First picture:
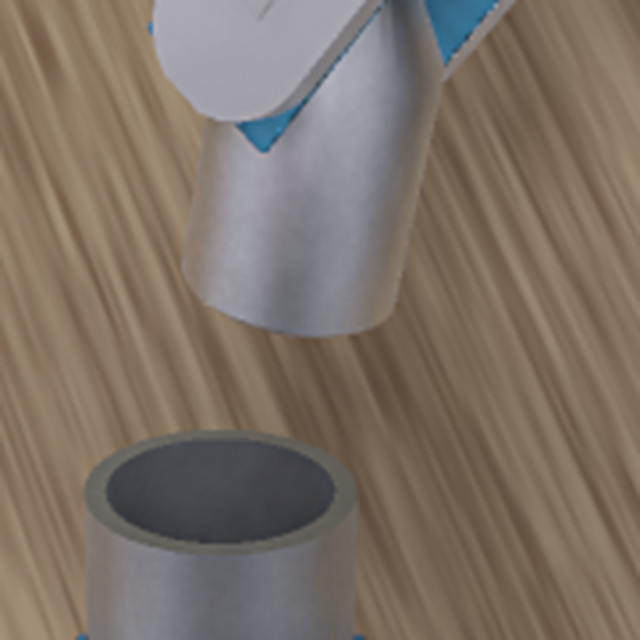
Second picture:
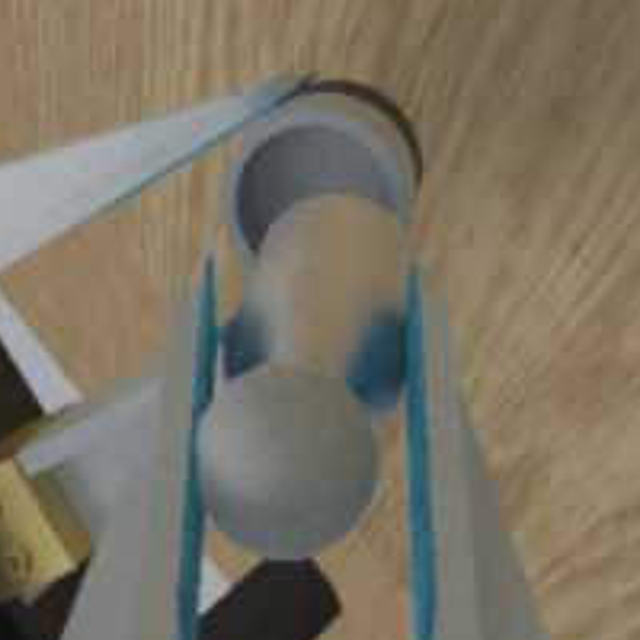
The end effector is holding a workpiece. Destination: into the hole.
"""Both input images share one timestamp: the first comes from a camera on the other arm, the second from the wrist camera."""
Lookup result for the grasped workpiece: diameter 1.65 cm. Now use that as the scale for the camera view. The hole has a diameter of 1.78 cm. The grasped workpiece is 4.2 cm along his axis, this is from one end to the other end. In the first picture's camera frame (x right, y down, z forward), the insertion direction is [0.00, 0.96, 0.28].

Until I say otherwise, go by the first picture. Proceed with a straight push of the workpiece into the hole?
No. Tilt the workpiece's rear end 8.9° left and 6.4° farther from the camera, pivoting on its leading end. Move the workpiece 0.0051 m left and 0.0026 m closer to the camera. Then guide it straight in.
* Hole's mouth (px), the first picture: (220,487)
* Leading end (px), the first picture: (287,287)
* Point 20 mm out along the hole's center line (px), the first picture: (220,243)
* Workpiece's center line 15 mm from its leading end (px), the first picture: (321,105)
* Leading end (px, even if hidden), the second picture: (340,268)
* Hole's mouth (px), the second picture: (313,204)
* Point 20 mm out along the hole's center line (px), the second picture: (285,249)
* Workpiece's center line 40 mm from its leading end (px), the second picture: (273,502)
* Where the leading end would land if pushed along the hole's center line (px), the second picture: (357,231)
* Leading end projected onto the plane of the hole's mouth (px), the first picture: (285,473)
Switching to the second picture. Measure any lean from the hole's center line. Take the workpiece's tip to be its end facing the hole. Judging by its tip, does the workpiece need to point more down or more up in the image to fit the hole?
down
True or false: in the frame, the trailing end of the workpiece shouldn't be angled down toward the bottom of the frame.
True
